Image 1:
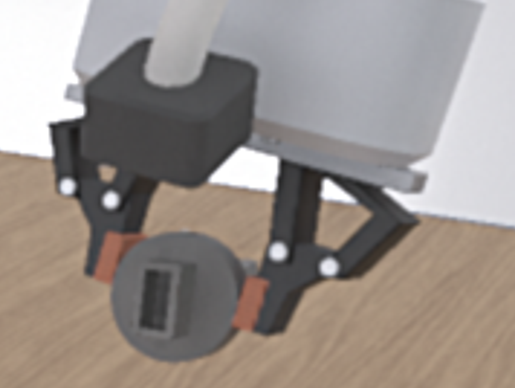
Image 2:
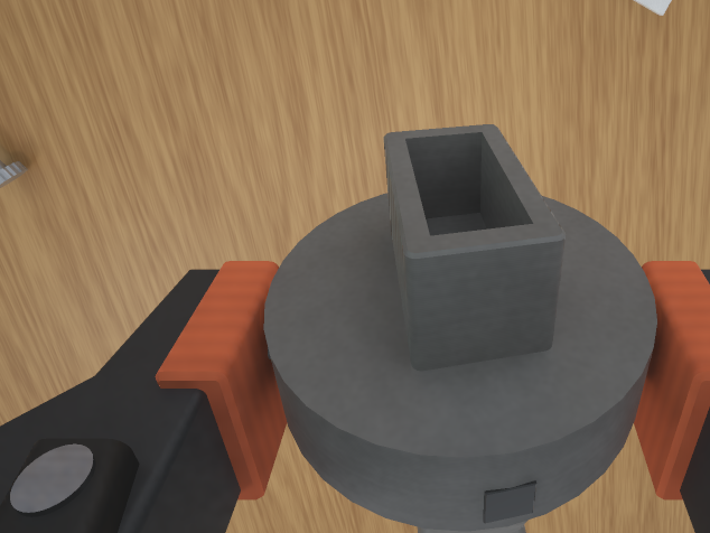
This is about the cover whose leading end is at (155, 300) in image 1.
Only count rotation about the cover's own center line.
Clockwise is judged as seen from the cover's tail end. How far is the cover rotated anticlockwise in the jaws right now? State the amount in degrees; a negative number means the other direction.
-11
